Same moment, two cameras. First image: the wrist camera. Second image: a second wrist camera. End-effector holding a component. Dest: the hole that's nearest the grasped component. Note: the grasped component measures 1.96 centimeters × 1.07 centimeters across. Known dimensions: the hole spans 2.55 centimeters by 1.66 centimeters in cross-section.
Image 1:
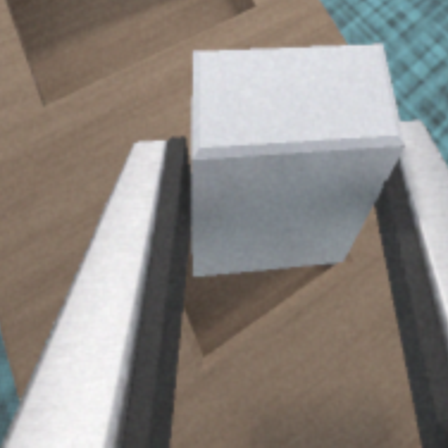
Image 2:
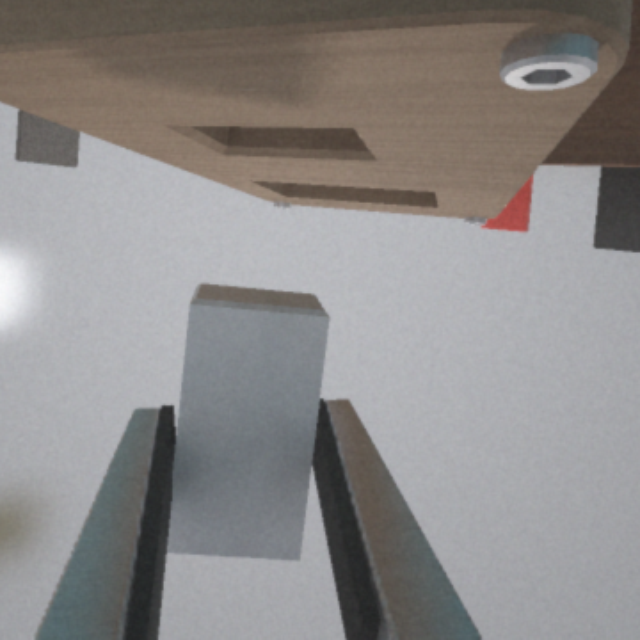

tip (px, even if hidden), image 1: (266, 226)
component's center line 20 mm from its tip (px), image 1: (279, 168)
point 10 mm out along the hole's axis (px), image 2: (268, 208)

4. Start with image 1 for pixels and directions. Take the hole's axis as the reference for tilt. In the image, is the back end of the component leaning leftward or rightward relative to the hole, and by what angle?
Leftward, 2°

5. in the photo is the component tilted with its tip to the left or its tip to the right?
right
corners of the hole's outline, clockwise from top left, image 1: (159, 248), (293, 166), (343, 258), (204, 357)

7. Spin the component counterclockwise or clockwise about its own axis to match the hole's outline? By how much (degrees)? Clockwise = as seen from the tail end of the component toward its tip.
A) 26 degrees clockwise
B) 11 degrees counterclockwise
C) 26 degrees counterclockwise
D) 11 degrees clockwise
C

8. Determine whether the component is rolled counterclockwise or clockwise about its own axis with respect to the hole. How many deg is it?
26 degrees clockwise
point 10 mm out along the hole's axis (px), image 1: (258, 244)
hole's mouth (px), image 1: (253, 253)

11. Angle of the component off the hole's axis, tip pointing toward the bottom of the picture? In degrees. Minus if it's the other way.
8
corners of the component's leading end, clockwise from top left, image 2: (201, 283), (314, 294), (324, 310), (195, 298)
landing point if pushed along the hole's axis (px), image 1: (252, 251)

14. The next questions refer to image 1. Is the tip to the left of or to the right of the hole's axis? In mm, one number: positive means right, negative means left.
0
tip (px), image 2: (259, 295)
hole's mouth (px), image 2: (276, 144)
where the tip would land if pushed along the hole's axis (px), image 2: (277, 144)
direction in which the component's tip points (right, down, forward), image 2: [0.11, -0.99, -0.07]
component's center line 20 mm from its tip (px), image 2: (245, 423)
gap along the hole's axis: 23 mm

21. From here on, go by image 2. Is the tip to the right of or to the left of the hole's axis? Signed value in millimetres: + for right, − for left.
0
